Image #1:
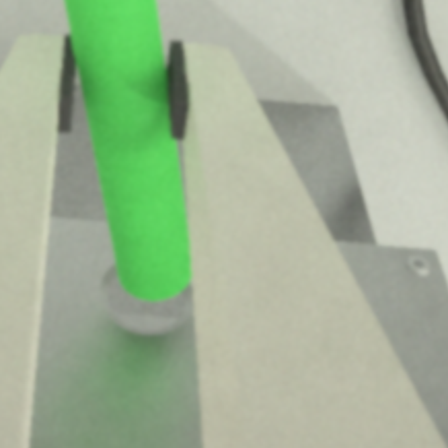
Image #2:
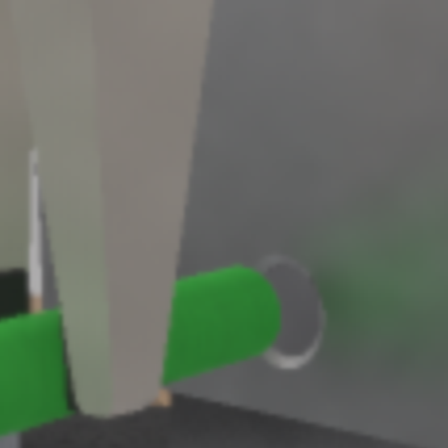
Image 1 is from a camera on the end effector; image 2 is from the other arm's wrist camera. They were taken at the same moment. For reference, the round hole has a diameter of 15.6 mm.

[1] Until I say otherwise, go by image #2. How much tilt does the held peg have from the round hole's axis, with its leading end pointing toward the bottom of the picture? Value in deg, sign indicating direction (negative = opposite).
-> -3
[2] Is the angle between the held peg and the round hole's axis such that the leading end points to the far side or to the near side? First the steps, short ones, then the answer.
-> If it were straight, the held peg would be seen about 47° from end-on
It's seen about 35° from end-on
Its tail end leans 47 - 35 = 12° to the near side, so its leading end points to the far side
Answer: Far side
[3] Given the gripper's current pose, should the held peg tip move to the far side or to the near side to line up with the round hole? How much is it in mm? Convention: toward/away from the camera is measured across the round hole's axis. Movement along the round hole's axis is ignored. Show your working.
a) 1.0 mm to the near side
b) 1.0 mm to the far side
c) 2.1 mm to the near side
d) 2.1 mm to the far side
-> Image #2: leading end at (244, 311), round hole at (282, 311)
Image #1: leading end at (156, 271), round hole at (146, 293)
Let g be the gap along the axis, d the offset away from image #2's camera, and s the offset downward in image #2
s ≈ -1.1 mm
In image #2 it looks 5.9 mm out along the axis: 0.71 g + 0.7 d = 5.9
In image #1 it looks 1.3 mm across the axis (right is positive): 0.94 d - 0.33 s = 1.3
Solving: g = 7.3 mm, d = 1.0 mm
Answer: a
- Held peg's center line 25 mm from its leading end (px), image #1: (139, 174)
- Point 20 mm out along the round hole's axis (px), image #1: (155, 220)
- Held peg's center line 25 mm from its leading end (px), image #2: (150, 337)
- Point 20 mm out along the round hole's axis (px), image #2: (191, 328)
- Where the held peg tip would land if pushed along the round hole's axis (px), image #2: (276, 305)
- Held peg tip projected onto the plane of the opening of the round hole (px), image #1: (152, 297)
